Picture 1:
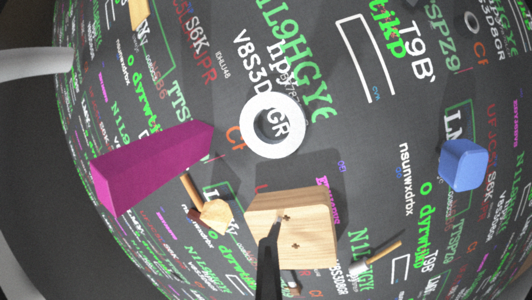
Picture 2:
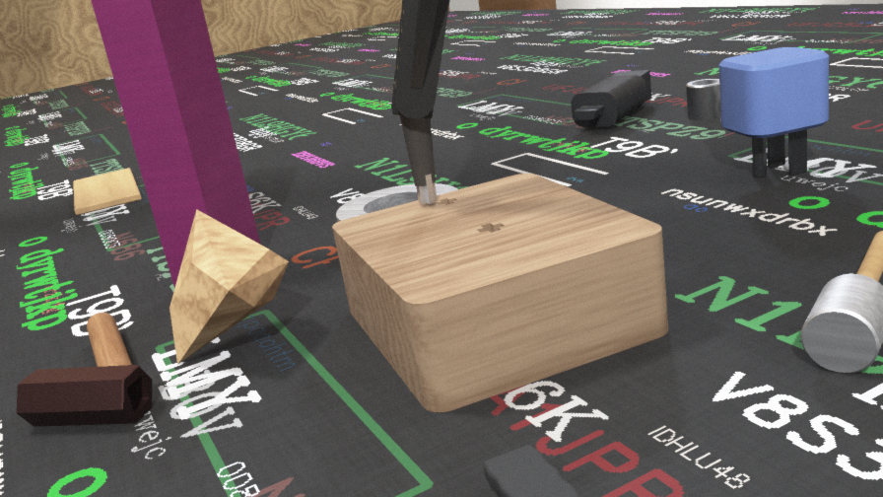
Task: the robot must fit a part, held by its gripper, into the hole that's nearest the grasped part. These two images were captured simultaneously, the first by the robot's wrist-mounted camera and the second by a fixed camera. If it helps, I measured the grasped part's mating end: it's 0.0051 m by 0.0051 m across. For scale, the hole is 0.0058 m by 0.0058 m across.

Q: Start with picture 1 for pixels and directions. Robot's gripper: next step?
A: Tilt the part's back end 2.3° nearer to the camera, pivoting on its tip. Turn it 8.3° clockwise, as seen from its back end. Move the part 5 mm to the right and 2 mm nearer to the camera. Then guide it straight in.
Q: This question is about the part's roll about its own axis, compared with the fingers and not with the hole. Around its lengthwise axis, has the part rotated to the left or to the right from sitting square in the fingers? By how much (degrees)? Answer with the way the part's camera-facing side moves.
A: Unclear from this view: probably between 51.0° left and 11.0° left. I'd look again from closer, or from another side.
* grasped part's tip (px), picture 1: (278, 218)
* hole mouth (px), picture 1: (286, 217)
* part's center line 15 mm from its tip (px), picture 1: (273, 233)
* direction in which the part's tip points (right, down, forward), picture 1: [0.27, -0.37, 0.89]
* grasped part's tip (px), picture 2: (428, 201)
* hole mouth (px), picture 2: (446, 201)
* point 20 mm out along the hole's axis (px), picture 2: (435, 133)
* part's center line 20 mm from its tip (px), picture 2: (417, 133)
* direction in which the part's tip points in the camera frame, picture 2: [0.13, 0.92, 0.38]
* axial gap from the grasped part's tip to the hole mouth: 1 mm
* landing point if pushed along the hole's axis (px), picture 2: (428, 205)
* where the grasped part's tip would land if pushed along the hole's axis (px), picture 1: (279, 217)
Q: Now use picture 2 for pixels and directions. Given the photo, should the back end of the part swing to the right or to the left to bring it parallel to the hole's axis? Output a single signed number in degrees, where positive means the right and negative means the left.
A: -0.9
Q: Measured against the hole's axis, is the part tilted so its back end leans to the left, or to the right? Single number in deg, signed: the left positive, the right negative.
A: -0.9
